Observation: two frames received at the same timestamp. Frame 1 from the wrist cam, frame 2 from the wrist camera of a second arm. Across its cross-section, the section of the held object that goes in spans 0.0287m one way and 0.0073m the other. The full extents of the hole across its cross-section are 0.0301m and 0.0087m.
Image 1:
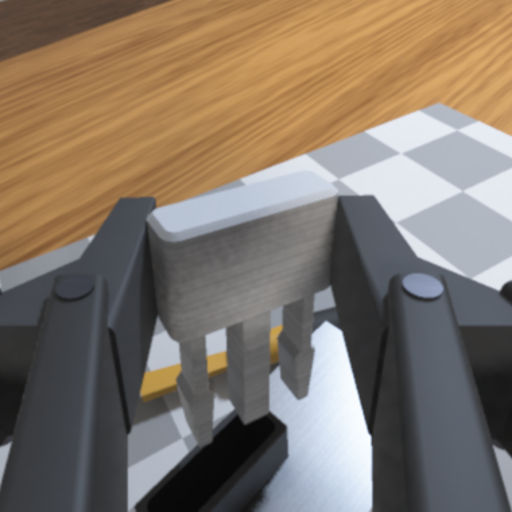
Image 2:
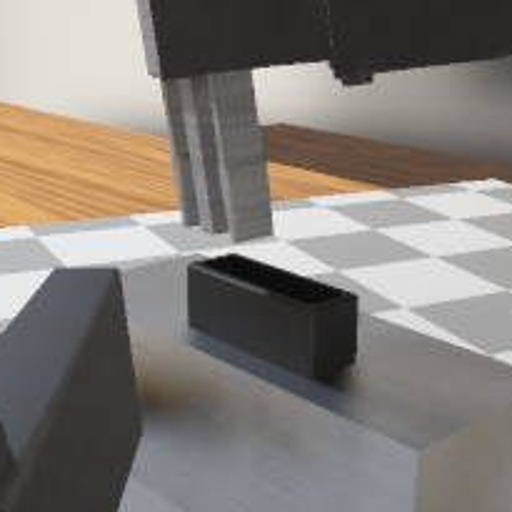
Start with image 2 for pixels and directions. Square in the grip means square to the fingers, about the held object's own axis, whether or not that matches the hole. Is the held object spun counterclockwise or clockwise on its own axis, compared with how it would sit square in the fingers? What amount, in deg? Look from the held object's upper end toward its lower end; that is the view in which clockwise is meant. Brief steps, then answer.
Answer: Across its lower end, its midline runs from [207, 234] to [244, 226]
Square in the fingers, that would run from [206, 232] to [245, 227]
So it's rolled about 29° counterclockwise
Answer: Counterclockwise, 29°

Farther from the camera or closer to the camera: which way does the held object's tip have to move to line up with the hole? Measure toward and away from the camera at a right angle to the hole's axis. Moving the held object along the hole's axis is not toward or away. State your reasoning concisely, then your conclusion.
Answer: Image 2: lower end at [226, 230], hole at [269, 278]
Image 1: lower end at [248, 407], hole at [214, 464]
Let g be the gap along the axis, d the offset away from image 2's camera, and s the offset to the right in image 2
s ≈ -7.9 mm
In image 2 it looks 8.6 mm out along the axis: 0.95 g + 0.31 d + 0.01 s = 8.6
In image 1 it looks 9.5 mm across the axis (right is positive): 0.98 d - 0.2 s = 9.5
Solving: g = 6.5 mm, d = 8.1 mm
Answer: Closer

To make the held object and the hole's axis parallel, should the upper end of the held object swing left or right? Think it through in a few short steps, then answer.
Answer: Lower end at [226, 230]
20 mm back along its center line: [209, 120]
If it were straight, that would be at [226, 120]
The difference has a component of 16.9 px left
At about 5.67 px/mm, that's 16.9 / 5.67 = 3.0 mm
Its upper end leans asin(3.0 / 20) = 9° that way, so its lower end points right
Answer: Right

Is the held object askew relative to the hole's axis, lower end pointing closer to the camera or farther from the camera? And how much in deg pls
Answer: Closer, 4°

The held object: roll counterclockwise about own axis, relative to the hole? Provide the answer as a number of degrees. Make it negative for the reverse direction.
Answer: -16

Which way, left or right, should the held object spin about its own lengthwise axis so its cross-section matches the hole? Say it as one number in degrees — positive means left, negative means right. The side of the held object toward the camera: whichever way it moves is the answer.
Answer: -16
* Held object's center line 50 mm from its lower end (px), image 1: [246, 198]
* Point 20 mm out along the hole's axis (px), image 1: [202, 410]
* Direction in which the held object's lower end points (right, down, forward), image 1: [0.02, 0.89, 0.46]
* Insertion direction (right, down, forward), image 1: [0.09, 0.81, 0.59]
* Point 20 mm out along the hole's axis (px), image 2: [271, 166]
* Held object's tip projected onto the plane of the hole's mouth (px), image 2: [226, 264]
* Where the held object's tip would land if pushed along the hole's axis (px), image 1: [250, 423]
